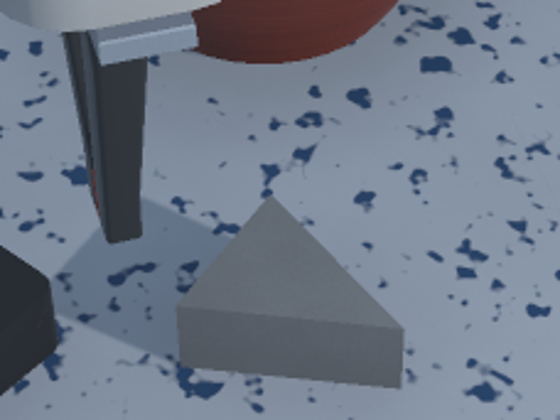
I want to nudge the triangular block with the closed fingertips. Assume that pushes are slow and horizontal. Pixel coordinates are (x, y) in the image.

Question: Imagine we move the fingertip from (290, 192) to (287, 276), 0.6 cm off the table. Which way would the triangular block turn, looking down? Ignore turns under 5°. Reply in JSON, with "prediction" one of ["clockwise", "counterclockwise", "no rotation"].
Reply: {"prediction": "counterclockwise"}
